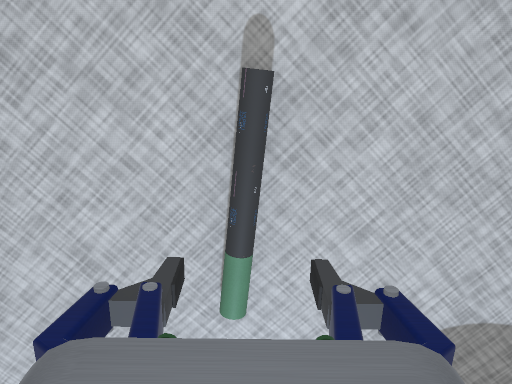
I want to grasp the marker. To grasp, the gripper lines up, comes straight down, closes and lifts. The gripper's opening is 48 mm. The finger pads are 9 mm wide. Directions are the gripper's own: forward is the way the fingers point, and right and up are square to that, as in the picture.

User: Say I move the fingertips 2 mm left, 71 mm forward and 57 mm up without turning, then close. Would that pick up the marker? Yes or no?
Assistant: Yes
